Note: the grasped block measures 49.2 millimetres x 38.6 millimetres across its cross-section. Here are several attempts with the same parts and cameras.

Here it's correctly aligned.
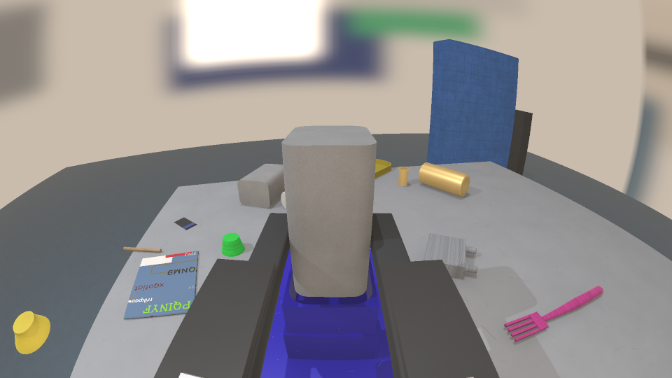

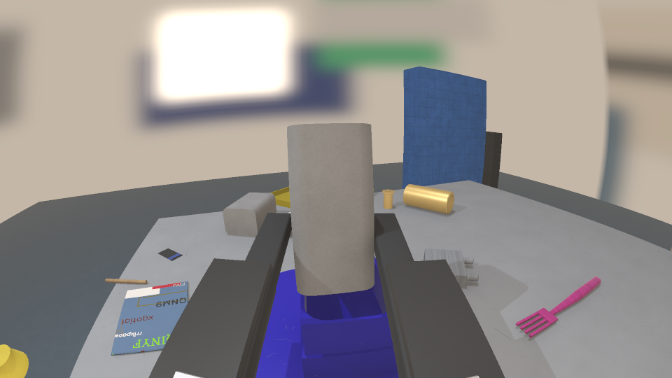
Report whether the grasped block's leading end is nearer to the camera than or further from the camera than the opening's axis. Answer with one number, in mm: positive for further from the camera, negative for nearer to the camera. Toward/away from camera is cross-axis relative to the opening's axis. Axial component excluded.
2.0
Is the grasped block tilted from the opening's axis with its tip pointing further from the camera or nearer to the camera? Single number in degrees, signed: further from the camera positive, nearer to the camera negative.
-10
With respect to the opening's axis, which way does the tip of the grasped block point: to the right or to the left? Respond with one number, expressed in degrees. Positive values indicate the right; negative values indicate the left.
1
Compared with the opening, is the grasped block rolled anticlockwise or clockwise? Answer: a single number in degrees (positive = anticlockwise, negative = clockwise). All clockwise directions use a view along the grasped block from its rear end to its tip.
3
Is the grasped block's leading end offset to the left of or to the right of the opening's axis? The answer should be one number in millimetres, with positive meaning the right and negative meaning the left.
-7.4
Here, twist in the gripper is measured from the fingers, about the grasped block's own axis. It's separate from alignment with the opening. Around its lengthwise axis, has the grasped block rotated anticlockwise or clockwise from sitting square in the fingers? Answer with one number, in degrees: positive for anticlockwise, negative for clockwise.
9
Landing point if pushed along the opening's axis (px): [331, 283]

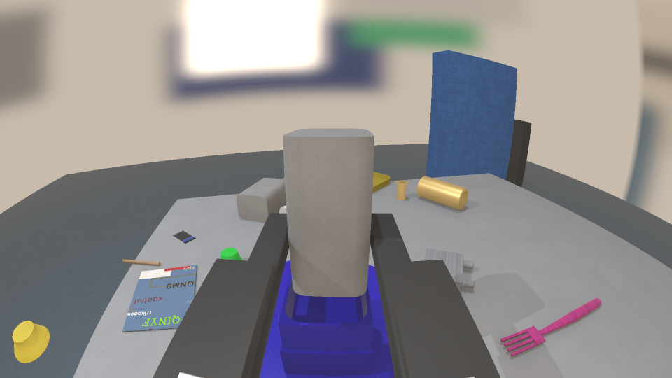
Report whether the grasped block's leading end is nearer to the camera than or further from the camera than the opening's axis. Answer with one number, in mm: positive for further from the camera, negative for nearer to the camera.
1.4
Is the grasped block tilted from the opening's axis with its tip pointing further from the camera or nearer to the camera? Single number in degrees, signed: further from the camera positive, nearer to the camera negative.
-3
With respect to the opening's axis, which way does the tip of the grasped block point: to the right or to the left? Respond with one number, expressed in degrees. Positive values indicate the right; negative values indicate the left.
0
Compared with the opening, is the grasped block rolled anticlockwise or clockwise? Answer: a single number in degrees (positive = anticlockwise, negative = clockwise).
-2
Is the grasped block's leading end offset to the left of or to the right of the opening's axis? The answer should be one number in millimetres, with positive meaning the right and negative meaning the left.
2.6
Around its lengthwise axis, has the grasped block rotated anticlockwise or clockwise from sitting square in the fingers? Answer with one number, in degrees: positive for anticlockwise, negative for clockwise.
-2
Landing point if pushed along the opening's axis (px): [331, 287]

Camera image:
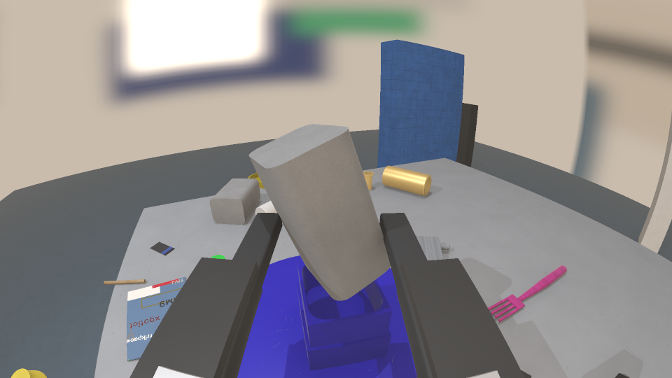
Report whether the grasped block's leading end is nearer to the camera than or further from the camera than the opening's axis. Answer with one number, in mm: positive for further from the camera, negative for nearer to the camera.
-3.3
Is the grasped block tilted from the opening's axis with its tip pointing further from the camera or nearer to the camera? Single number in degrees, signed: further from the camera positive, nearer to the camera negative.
5
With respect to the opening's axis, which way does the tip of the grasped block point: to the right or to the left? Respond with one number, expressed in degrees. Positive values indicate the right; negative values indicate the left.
19
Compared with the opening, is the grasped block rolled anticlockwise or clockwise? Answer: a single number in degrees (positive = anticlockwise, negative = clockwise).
17
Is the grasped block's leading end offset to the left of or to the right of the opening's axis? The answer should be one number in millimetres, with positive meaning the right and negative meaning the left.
3.2
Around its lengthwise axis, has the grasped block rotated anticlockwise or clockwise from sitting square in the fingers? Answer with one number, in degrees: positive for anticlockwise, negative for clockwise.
30
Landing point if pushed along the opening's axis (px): [344, 288]

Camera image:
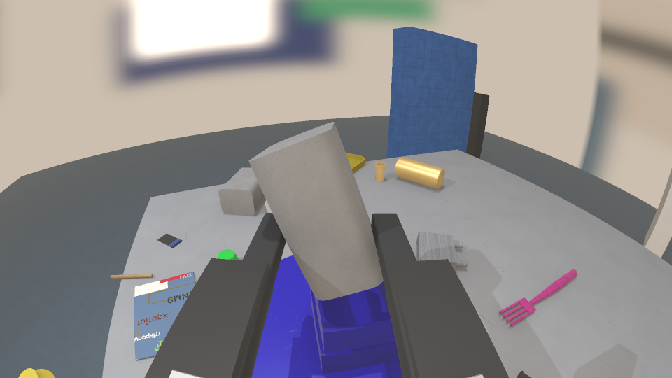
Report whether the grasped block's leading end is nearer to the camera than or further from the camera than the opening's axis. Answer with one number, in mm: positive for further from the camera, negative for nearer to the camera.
-1.4
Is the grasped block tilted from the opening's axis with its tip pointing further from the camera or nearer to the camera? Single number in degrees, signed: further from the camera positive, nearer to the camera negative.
-5
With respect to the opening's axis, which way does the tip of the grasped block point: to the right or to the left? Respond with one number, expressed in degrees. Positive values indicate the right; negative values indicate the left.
21
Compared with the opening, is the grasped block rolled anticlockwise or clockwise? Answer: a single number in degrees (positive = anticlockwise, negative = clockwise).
-10
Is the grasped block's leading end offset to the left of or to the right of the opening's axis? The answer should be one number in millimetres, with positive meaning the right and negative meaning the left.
-5.2
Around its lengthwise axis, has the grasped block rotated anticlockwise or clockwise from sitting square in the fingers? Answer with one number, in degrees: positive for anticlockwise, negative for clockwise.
-1
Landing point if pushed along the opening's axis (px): [347, 289]

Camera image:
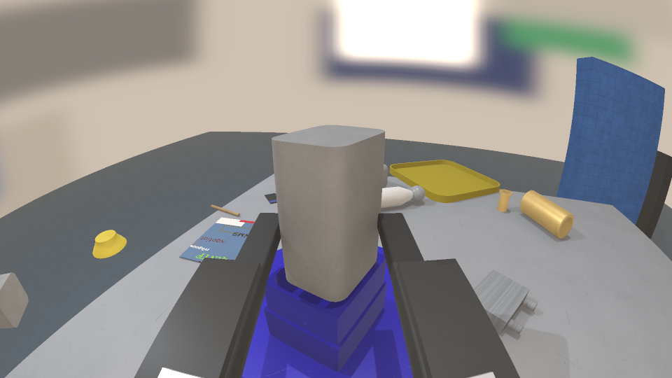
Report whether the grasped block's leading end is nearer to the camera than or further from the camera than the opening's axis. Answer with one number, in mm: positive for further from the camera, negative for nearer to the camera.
0.9
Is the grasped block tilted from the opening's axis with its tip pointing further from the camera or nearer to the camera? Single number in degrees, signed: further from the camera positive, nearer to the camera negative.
0
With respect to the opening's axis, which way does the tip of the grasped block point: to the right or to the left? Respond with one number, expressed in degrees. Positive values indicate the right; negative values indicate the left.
0
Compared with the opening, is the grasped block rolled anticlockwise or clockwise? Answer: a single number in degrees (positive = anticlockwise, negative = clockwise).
0
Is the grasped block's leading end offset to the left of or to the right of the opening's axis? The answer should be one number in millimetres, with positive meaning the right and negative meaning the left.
2.8
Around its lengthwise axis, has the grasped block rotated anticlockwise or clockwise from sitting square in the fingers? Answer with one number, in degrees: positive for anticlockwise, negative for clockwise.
-32
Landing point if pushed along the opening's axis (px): [333, 267]

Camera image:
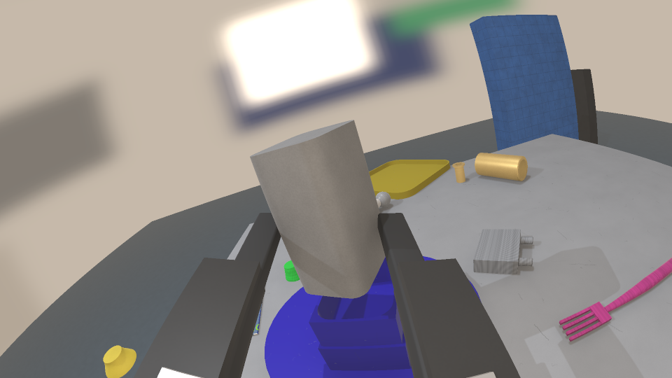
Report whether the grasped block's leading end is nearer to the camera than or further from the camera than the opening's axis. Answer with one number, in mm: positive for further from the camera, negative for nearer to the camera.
-3.7
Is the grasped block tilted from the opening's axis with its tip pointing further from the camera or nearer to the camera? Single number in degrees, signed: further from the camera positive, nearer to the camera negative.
0
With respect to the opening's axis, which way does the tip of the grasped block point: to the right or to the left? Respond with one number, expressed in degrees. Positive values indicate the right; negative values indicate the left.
0
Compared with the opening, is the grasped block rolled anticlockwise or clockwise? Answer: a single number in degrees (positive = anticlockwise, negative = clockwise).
-13
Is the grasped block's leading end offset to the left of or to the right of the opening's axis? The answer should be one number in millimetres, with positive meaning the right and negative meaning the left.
-2.3
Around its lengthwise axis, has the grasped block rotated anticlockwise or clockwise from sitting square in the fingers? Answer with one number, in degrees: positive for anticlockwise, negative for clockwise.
-26
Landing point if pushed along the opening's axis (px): [356, 290]

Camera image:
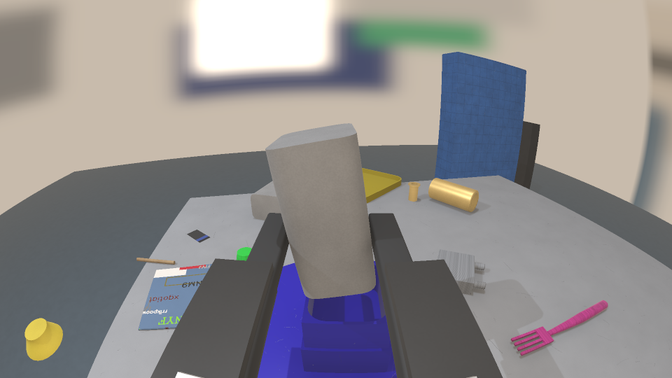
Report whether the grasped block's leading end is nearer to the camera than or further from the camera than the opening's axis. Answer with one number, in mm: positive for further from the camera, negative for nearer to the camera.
-0.7
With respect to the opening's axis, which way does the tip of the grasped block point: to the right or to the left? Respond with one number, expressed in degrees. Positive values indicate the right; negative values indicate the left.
9
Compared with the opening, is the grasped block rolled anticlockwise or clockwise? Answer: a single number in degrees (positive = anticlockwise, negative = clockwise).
2
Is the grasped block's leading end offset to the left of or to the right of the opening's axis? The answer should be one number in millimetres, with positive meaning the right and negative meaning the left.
-5.2
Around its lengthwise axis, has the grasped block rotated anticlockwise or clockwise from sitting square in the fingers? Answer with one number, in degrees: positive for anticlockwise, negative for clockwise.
0
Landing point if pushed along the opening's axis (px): [339, 289]
